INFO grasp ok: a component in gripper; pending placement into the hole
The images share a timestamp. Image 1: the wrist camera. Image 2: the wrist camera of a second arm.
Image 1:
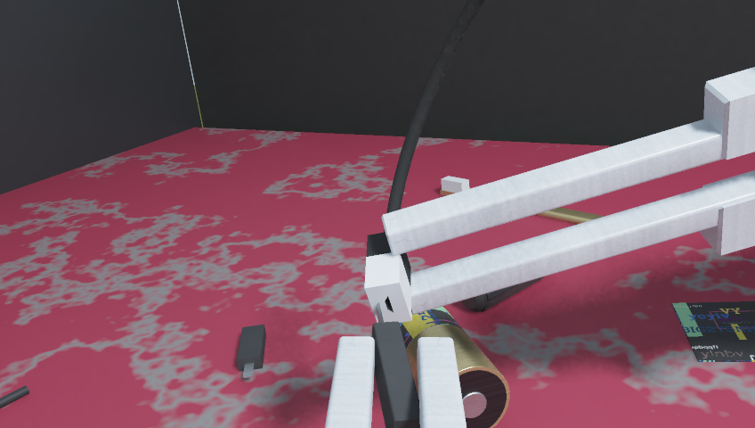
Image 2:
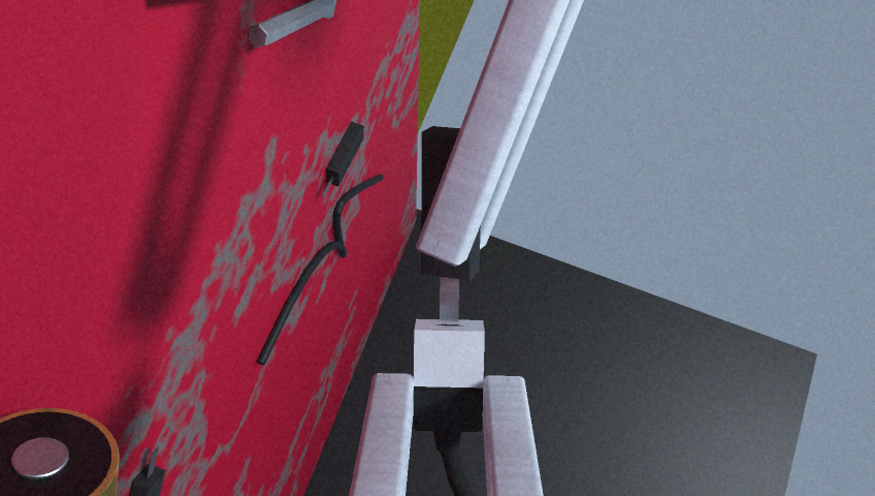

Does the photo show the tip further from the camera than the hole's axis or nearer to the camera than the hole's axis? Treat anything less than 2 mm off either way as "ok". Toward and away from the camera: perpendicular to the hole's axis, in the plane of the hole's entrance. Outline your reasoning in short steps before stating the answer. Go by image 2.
Image 2: tip at (449, 320), hole at (449, 325)
Image 1: tip at (377, 307), hole at (388, 304)
Let g be the gap along the axis, d the offset away from image 2's camera, and s the offset to the right in image 2
s ≈ -0.1 mm
In image 2 it looks 1.1 mm out along the axis: 0.97 g + 0.25 d = 1.1
In image 1 it looks -3.2 mm across the axis (right is positive): -0.97 d - 0.25 s = -3.2
Solving: g = 0.3 mm, d = 3.3 mm
So: Further

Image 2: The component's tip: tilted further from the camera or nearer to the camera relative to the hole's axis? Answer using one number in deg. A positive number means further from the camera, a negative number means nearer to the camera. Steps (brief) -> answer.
If it were straight, the component would be seen about 76° from end-on
It's seen about 65° from end-on
Its tail end leans 76 - 65 = 11° nearer to the camera, so its tip points further from the camera
So: 11

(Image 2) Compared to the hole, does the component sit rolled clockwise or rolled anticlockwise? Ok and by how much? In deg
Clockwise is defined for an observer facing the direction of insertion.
Clockwise, 18°

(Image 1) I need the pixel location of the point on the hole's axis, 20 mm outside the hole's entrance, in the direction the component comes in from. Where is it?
(387, 359)

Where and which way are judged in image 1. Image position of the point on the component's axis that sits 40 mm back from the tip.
(403, 420)

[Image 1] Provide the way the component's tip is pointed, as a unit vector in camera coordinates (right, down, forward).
[-0.16, -0.58, 0.80]

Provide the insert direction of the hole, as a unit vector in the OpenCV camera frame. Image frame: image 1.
[0.02, -0.62, 0.78]

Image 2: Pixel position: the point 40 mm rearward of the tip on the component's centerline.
(452, 151)

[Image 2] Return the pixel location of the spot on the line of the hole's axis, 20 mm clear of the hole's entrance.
(451, 238)

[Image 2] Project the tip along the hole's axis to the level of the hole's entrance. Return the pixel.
(449, 321)

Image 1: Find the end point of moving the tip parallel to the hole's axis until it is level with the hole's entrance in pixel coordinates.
(377, 306)

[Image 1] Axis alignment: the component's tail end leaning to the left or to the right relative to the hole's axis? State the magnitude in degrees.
Right, 10°

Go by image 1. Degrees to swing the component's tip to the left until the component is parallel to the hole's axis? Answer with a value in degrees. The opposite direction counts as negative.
-10
